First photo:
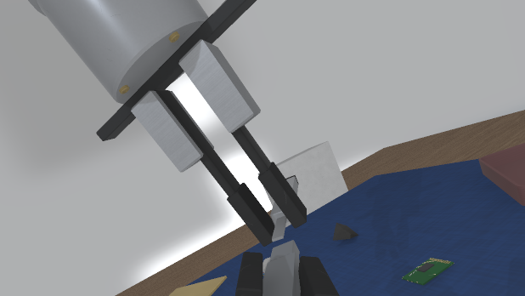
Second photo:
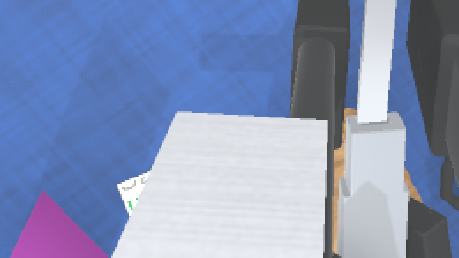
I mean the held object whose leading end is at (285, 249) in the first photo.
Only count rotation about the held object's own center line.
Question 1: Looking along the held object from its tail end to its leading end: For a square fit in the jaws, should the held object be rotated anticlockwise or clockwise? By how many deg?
31° clockwise
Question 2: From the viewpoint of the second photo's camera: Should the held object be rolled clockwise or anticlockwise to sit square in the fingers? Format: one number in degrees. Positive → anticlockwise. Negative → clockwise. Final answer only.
+31
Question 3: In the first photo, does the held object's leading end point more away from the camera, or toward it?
away
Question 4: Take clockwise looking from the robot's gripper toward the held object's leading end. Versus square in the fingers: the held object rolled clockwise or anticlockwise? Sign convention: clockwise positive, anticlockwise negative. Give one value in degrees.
-31
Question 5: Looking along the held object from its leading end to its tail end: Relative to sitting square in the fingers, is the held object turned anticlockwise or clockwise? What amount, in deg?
31° clockwise
